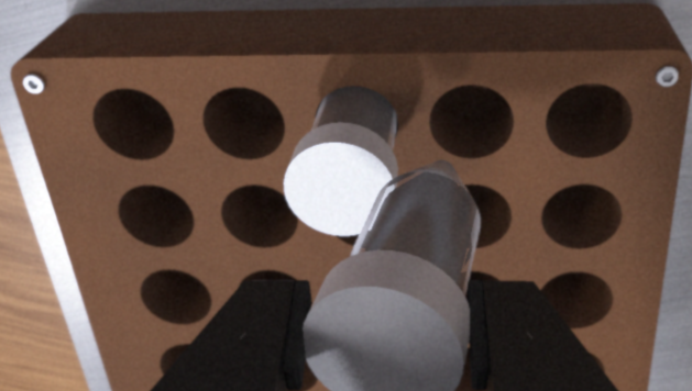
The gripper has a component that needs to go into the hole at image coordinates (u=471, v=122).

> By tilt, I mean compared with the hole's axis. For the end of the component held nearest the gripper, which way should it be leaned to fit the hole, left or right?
right
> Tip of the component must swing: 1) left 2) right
1
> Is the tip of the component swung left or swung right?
It's swung right.
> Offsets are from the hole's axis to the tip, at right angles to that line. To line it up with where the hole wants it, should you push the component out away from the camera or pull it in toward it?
Push out
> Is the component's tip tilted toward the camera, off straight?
No.
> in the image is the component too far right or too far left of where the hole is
too far left
